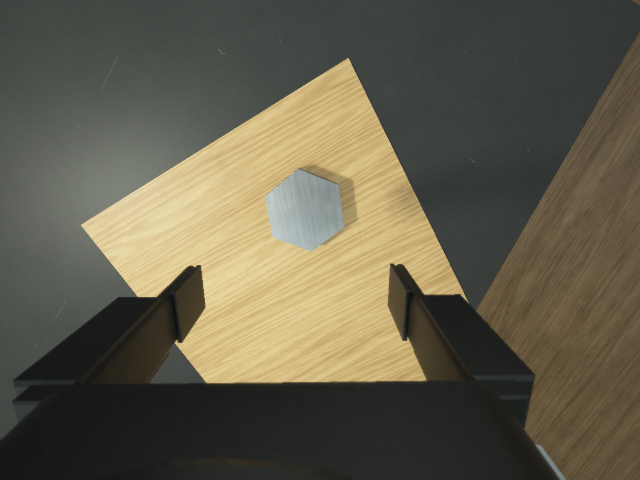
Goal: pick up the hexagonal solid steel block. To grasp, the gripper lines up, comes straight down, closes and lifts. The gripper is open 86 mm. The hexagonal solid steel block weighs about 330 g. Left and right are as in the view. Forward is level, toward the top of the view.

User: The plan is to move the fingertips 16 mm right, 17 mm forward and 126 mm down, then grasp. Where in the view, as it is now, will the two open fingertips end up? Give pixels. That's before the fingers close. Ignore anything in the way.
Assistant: (271, 202) and (377, 201)

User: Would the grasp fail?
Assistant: Yes
